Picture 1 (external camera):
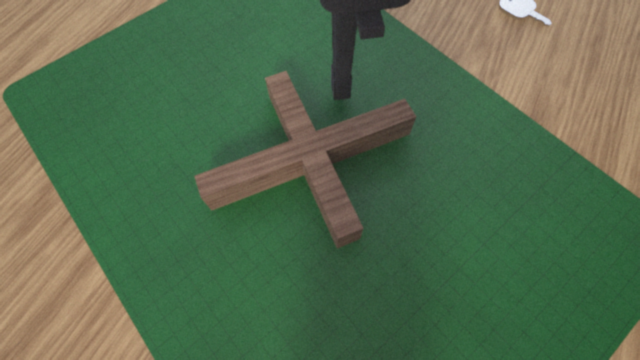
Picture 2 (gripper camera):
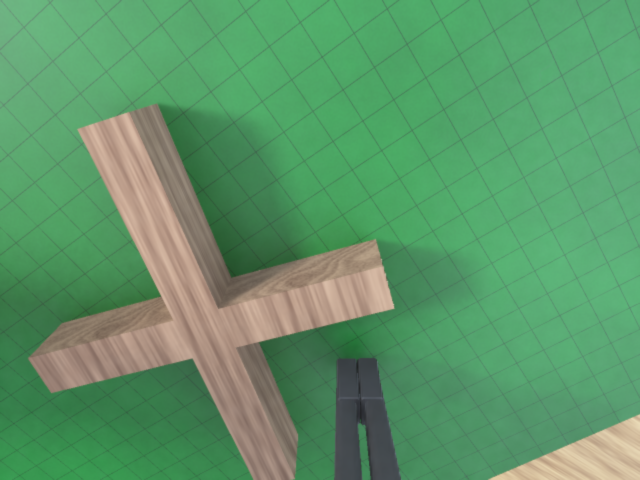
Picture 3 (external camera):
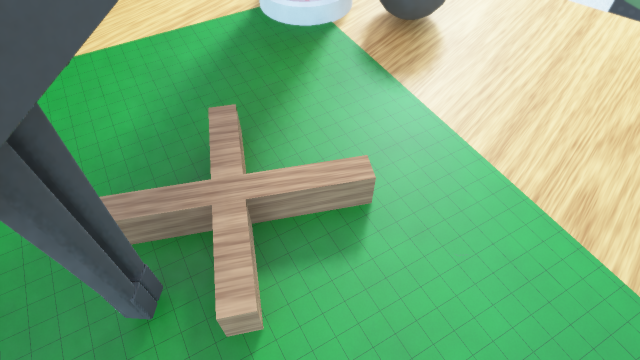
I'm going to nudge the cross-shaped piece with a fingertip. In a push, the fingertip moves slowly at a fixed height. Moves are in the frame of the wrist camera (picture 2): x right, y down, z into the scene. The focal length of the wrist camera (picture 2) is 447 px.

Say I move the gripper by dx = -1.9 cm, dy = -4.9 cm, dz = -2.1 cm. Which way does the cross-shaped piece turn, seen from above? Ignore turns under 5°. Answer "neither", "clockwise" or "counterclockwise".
counterclockwise

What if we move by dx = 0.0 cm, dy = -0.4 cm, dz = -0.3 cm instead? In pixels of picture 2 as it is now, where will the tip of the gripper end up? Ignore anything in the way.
(357, 362)

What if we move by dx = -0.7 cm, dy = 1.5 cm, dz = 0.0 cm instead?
(340, 406)

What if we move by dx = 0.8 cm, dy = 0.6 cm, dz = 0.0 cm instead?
(375, 385)

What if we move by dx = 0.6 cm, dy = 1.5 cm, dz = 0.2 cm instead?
(370, 403)
